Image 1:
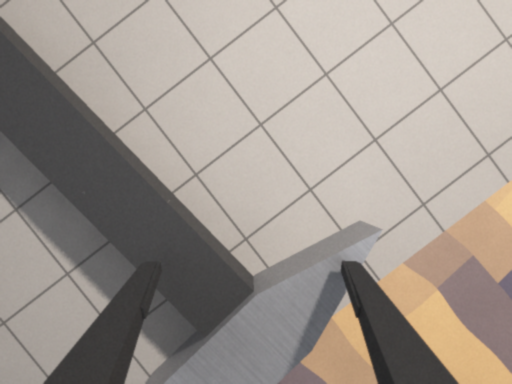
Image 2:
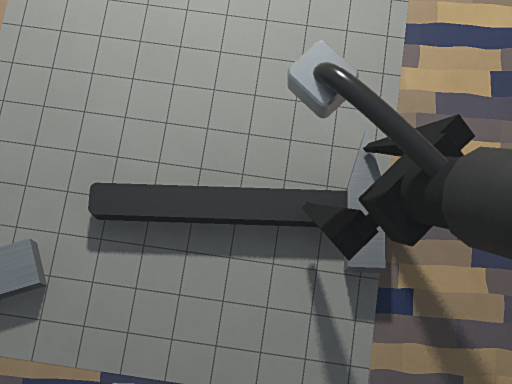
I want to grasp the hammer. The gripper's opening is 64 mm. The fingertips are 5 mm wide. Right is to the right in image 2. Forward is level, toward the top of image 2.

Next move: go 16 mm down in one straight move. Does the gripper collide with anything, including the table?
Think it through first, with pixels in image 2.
Path of the gripper's tip: [336, 176] to [334, 182]
Height above the table: 34 mm to 17 mm
After 4 mm, a finger hits the hammer at [365, 153].
Answer: Yes.
